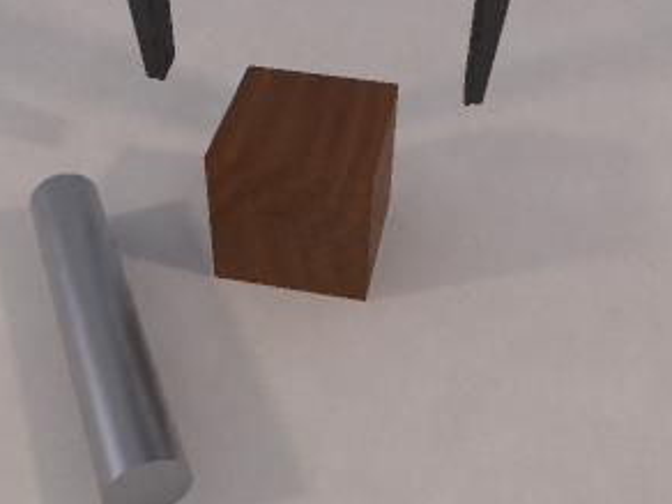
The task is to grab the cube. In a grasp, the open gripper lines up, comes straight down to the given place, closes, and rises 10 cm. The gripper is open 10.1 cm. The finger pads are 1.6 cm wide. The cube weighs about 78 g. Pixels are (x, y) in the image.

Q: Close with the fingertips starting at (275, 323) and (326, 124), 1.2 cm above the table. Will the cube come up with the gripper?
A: Yes.
